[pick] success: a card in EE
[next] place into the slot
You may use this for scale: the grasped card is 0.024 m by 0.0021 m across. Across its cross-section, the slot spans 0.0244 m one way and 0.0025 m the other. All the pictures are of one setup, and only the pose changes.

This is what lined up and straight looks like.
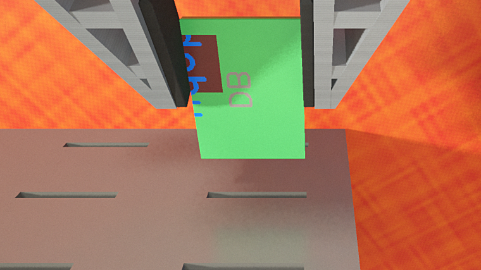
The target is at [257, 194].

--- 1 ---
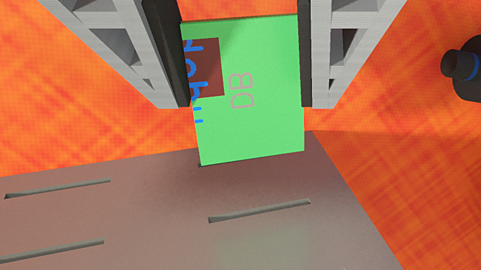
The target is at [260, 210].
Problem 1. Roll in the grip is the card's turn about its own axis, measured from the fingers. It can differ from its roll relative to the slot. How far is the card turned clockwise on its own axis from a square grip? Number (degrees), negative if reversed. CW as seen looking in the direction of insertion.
-17

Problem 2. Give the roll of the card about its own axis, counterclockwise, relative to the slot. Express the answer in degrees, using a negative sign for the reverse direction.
-1

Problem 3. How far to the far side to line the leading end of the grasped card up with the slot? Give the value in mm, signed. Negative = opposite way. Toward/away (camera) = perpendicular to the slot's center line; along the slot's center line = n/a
-6
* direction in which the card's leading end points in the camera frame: [-0.01, 0.84, 0.55]

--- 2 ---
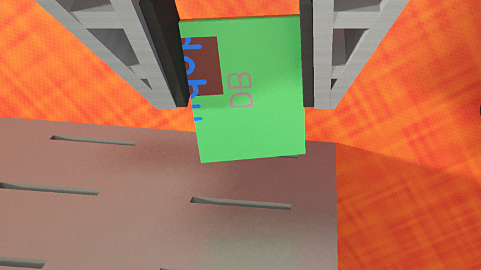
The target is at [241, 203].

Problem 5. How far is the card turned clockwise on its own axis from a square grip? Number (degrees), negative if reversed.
-10

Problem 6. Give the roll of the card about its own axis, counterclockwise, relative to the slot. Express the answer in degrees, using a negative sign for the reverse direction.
11

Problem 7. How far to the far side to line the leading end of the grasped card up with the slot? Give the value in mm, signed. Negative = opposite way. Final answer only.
-1
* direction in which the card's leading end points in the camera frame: [0.00, 0.84, 0.53]

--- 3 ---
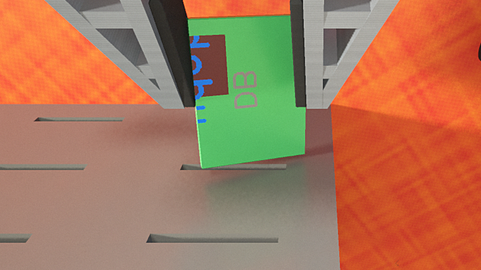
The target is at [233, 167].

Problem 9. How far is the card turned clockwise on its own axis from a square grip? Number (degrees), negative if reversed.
-22

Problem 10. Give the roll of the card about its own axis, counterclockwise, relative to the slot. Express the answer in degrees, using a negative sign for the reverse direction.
21

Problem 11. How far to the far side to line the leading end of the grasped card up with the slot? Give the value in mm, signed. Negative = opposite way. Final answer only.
1
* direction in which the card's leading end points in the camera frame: [-0.03, 0.89, 0.46]

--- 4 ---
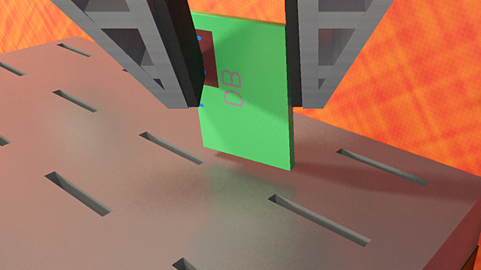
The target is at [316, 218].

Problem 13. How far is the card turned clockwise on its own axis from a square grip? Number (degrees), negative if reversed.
27

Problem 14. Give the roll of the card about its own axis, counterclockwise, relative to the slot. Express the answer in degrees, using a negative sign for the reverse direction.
11

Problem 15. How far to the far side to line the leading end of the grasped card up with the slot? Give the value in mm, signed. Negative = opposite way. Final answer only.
-21
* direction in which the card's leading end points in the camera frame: [0.00, 0.84, 0.53]

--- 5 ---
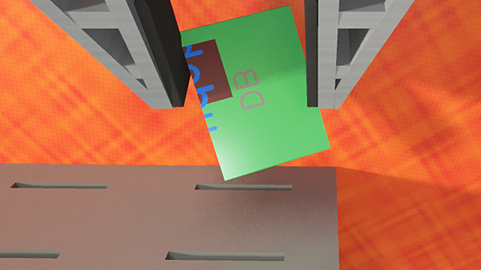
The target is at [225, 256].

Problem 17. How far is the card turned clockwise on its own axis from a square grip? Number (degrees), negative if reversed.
-13

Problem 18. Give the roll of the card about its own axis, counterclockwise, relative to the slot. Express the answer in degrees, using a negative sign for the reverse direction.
18

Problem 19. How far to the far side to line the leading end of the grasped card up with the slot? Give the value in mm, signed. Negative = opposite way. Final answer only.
-13
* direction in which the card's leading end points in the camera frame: [0.28, 0.95, 0.13]

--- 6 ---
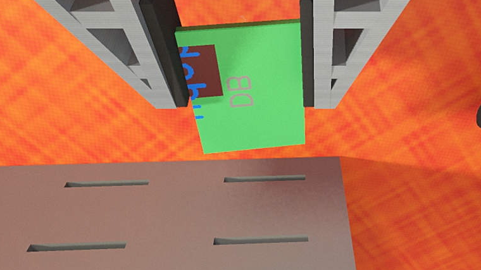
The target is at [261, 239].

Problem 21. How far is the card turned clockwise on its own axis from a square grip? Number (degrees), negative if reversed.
-9

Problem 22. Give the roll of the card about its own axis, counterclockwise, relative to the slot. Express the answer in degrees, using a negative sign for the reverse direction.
6

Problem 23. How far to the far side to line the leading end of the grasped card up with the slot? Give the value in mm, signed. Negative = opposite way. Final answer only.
-8
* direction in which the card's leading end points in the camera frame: [-0.01, 0.69, 0.72]

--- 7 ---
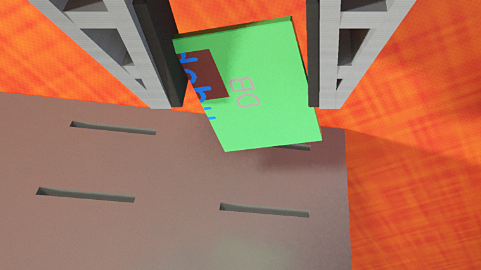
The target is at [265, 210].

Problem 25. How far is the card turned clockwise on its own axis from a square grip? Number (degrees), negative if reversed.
1

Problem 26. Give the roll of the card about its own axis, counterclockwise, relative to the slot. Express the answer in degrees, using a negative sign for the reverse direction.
-1

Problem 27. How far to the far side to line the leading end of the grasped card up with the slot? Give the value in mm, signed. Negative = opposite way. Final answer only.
-3
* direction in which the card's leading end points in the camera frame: [0.19, 0.65, 0.74]
